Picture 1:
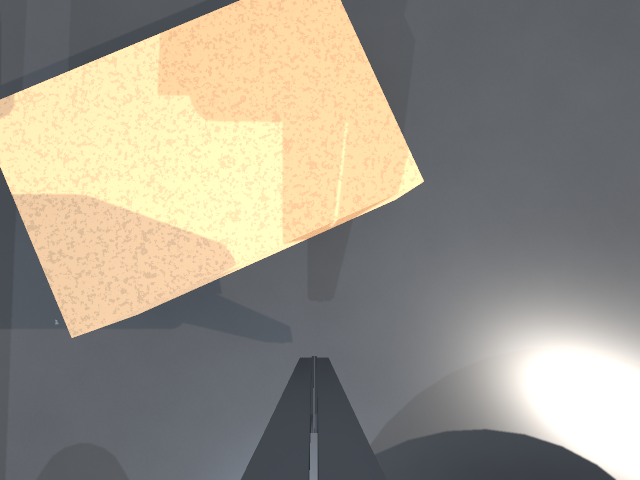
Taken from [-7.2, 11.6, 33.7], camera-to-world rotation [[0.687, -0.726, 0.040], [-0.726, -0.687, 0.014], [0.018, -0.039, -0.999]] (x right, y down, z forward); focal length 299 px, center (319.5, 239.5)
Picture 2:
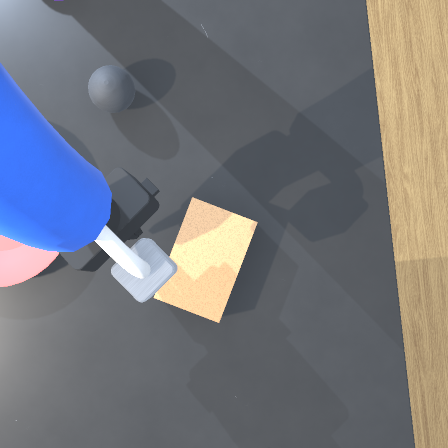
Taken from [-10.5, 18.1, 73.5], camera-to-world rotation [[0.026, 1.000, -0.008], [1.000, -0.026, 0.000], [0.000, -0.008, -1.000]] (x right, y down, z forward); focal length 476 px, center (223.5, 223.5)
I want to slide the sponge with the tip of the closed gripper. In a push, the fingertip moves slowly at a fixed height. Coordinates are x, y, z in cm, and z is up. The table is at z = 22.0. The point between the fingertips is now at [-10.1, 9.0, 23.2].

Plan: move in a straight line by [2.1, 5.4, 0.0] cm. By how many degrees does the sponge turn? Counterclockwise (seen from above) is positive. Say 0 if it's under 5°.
0
